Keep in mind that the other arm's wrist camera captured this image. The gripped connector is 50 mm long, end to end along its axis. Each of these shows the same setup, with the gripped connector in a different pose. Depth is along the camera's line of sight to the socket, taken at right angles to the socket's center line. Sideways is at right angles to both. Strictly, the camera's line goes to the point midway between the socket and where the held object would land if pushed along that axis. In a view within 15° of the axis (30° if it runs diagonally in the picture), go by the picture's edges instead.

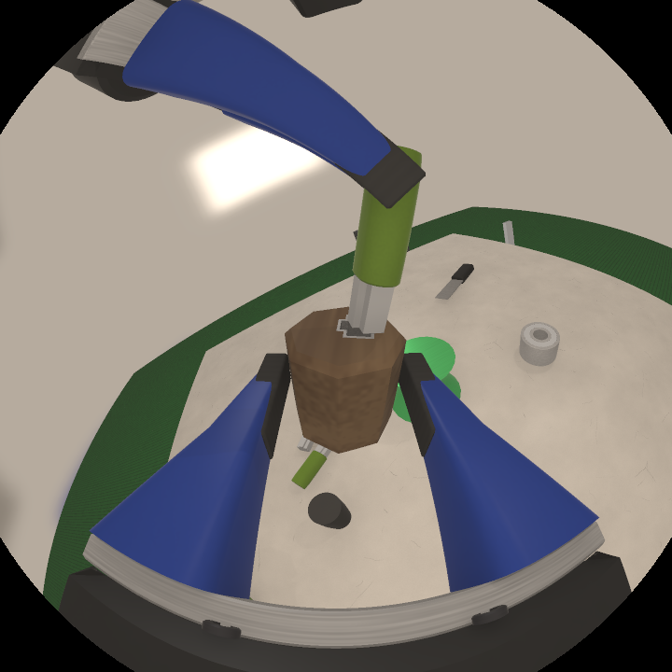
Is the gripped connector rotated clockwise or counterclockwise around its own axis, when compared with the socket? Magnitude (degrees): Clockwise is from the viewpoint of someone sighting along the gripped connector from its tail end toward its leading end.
counterclockwise, 20 degrees
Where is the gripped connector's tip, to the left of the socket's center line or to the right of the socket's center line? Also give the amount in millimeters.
right, 2.2 mm
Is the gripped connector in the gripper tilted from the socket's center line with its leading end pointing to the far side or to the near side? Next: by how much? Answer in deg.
near side, 1 degree
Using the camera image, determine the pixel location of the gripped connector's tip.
(366, 323)
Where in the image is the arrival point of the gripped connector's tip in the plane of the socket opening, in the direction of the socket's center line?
(366, 326)
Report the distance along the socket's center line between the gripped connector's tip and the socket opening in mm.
0.8 mm

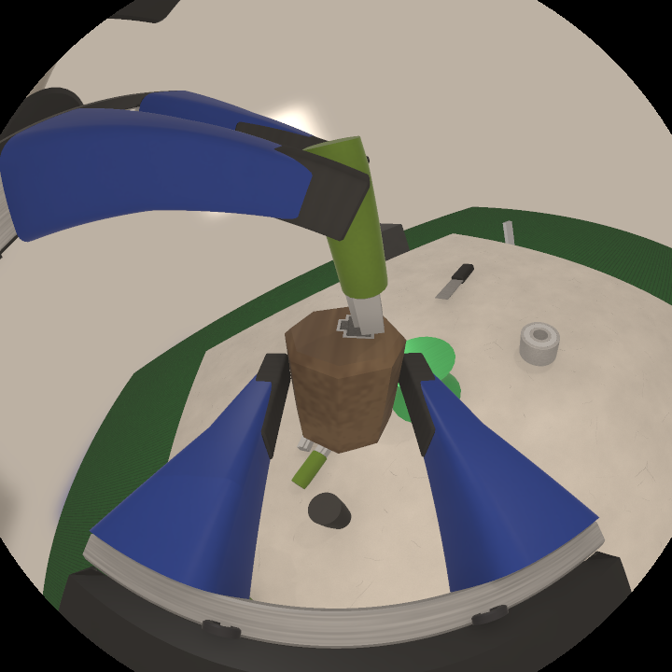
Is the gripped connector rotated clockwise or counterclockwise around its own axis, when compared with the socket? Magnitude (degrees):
counterclockwise, 1 degree
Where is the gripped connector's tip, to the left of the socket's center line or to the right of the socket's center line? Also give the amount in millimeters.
right, 3.9 mm
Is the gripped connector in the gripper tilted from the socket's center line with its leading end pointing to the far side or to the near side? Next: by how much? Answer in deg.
far side, 18 degrees
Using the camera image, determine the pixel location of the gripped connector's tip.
(372, 320)
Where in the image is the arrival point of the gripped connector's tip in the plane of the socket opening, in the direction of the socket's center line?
(371, 326)
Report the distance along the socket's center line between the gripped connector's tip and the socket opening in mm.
2.4 mm

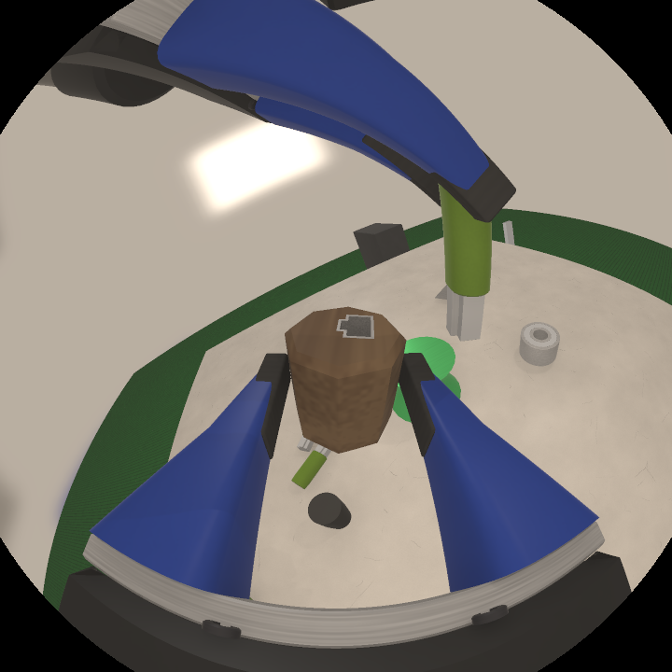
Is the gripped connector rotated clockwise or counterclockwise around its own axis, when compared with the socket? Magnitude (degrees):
0 degrees
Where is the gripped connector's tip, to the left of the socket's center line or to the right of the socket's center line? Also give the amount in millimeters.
right, 33.1 mm
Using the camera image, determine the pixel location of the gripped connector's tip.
(464, 330)
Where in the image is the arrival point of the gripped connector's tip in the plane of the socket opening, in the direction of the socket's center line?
(463, 333)
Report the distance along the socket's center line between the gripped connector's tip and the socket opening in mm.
1.1 mm

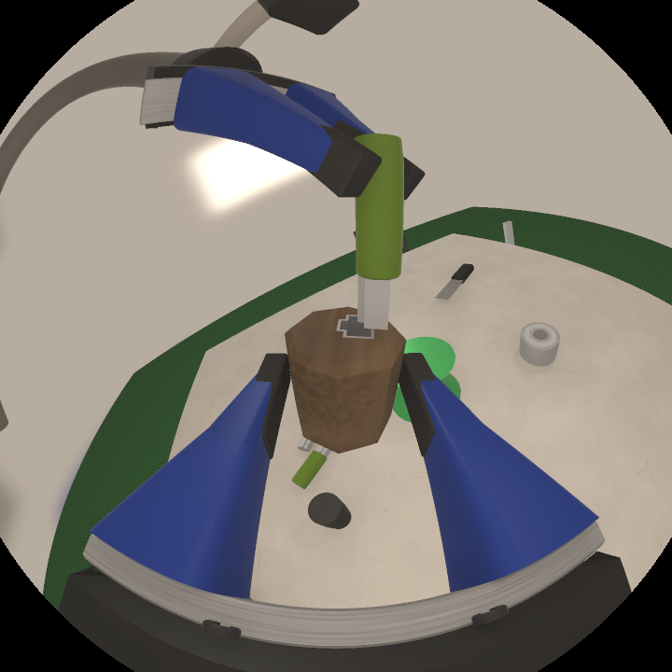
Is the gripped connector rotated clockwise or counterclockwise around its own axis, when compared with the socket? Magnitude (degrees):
clockwise, 5 degrees
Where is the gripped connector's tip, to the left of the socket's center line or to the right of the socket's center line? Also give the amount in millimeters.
right, 5.2 mm
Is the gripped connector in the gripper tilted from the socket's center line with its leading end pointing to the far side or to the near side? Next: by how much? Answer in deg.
0 degrees
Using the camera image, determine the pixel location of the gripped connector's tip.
(376, 320)
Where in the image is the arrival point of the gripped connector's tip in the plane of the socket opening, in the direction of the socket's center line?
(376, 328)
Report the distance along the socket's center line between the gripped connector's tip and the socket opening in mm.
2.9 mm

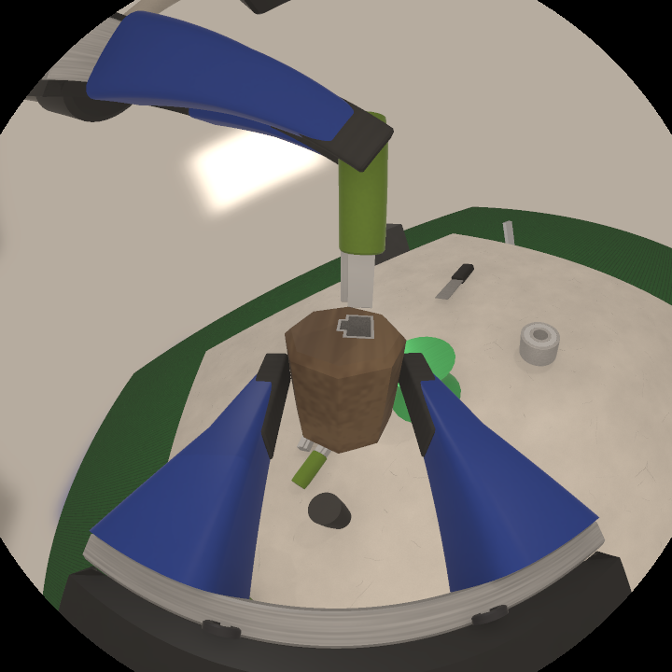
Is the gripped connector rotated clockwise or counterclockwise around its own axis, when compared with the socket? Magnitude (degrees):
0 degrees
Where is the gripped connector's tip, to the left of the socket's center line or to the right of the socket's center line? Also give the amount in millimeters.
0.0 mm
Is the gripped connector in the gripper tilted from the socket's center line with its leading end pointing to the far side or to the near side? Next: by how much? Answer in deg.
0 degrees
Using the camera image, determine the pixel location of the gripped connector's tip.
(360, 299)
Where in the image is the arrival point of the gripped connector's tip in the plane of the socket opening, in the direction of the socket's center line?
(359, 325)
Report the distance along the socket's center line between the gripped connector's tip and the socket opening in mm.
8.9 mm

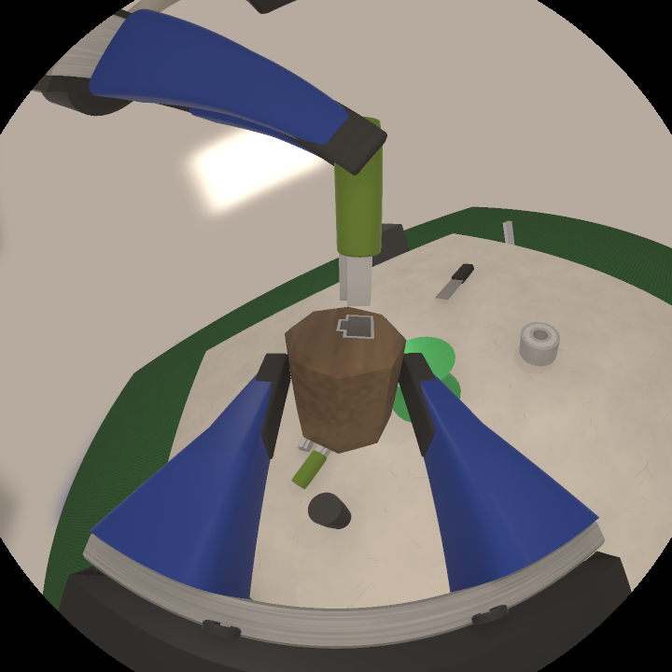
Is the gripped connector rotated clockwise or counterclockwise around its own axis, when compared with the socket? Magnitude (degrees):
counterclockwise, 4 degrees
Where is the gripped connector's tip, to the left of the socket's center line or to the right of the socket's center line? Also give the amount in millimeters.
left, 0.7 mm
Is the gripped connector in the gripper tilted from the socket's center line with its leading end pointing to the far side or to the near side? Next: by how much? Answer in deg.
far side, 4 degrees
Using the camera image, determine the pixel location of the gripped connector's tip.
(358, 296)
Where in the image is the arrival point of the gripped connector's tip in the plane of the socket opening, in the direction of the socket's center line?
(357, 320)
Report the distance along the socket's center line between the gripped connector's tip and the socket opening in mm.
8.2 mm

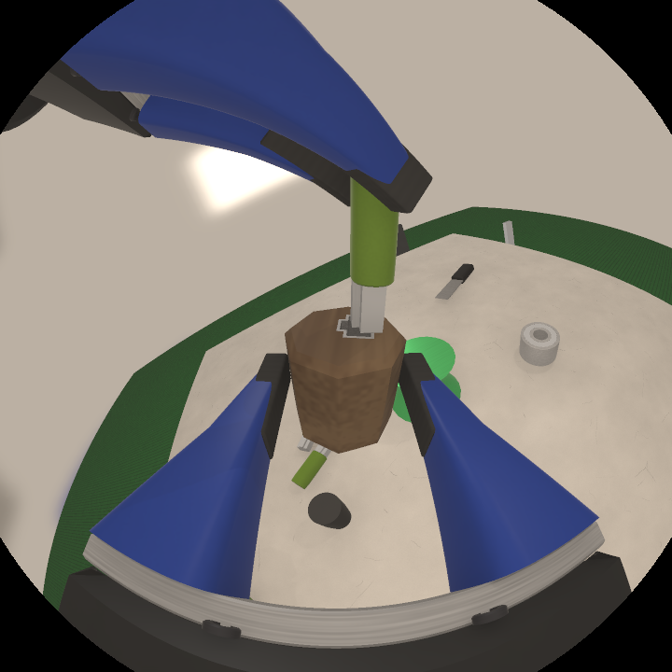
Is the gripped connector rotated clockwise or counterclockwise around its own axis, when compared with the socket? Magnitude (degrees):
counterclockwise, 8 degrees
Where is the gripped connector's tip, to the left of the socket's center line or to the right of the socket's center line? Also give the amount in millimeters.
right, 2.9 mm
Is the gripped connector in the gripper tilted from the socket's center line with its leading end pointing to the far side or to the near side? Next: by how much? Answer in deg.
0 degrees
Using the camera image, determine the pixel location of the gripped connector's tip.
(368, 323)
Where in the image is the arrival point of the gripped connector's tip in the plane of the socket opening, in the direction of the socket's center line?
(368, 324)
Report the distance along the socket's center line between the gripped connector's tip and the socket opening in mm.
0.1 mm

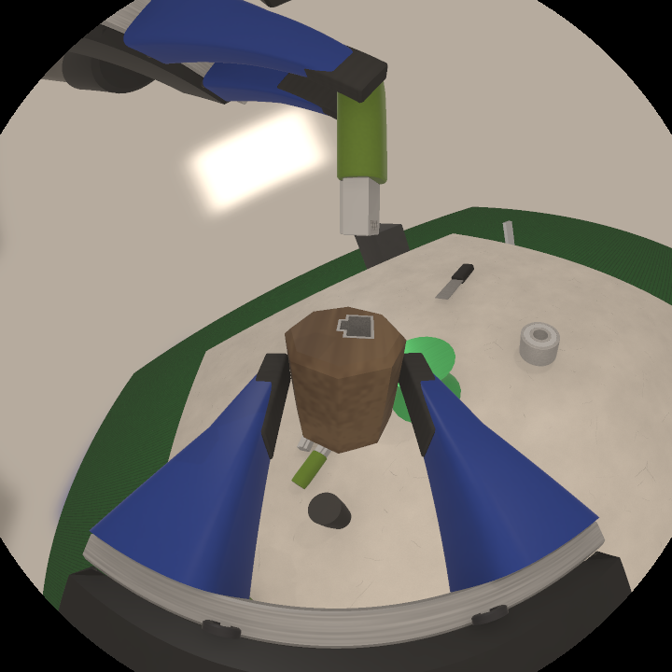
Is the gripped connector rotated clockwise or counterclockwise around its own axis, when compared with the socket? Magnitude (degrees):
clockwise, 17 degrees
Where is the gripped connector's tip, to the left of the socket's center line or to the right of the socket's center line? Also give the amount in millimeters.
left, 0.1 mm
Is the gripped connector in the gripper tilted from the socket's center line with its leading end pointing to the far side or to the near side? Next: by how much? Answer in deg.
near side, 6 degrees
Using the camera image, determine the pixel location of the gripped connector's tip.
(362, 234)
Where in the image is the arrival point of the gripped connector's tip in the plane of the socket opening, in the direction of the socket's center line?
(359, 323)
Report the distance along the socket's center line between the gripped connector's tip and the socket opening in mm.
27.6 mm
